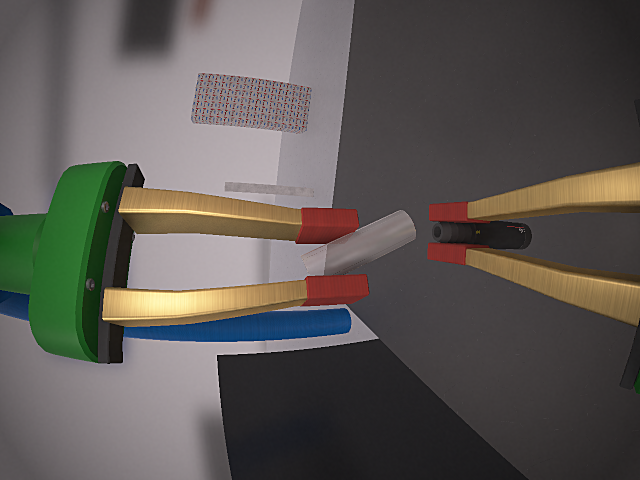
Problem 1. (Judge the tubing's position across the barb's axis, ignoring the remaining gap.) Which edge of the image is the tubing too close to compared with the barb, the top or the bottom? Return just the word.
top
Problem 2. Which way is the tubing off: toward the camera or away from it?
Away from the camera, 3.8 mm.
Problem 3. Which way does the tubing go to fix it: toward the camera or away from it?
Toward the camera, 3.8 mm.
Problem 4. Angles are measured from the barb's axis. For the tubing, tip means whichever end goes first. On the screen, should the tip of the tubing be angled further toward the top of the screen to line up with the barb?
No
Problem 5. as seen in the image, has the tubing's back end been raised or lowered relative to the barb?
it's been lowered.
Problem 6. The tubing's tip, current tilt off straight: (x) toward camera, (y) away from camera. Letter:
x
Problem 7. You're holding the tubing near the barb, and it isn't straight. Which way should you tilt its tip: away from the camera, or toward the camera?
away
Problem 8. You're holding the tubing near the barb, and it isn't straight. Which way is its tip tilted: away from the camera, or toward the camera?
toward
